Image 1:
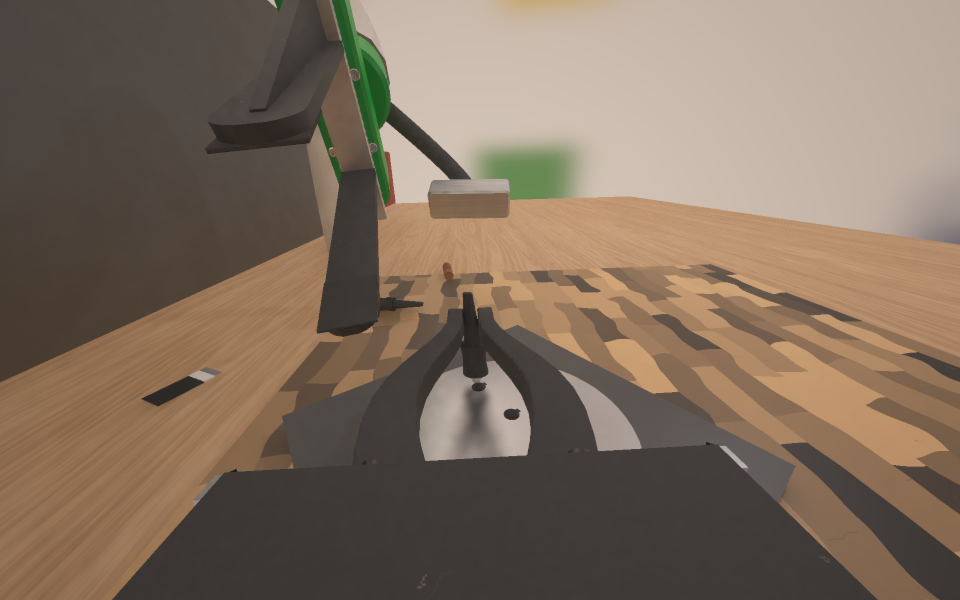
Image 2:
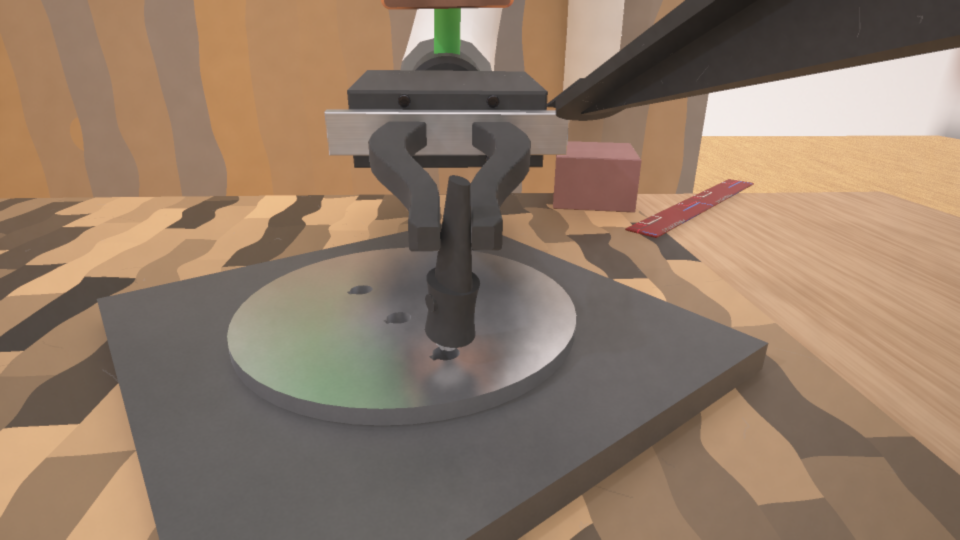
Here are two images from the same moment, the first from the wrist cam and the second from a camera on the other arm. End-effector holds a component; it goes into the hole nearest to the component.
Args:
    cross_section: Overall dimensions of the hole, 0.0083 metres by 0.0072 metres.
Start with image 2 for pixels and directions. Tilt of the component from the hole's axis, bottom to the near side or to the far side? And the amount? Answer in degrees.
8.3 degrees to the far side

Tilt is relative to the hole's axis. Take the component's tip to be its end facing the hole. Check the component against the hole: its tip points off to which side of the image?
Left

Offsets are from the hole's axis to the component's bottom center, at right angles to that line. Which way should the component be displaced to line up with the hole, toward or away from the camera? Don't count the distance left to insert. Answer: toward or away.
away

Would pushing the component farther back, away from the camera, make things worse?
No
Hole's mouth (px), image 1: [478, 386]
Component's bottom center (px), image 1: [476, 381]
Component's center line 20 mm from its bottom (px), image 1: [472, 344]
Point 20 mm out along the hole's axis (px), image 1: [477, 352]
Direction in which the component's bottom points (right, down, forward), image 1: [0.09, 0.96, 0.25]
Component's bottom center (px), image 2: [449, 346]
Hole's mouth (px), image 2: [446, 352]
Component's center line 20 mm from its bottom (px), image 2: [453, 281]
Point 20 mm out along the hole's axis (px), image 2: [444, 283]
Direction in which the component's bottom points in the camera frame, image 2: [-0.08, 0.86, 0.50]
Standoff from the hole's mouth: 2.6 mm
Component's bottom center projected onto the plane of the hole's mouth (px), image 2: [449, 355]
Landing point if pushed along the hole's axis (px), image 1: [476, 385]

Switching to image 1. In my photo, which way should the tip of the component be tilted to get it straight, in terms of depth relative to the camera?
Away from the camera

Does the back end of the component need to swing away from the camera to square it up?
No
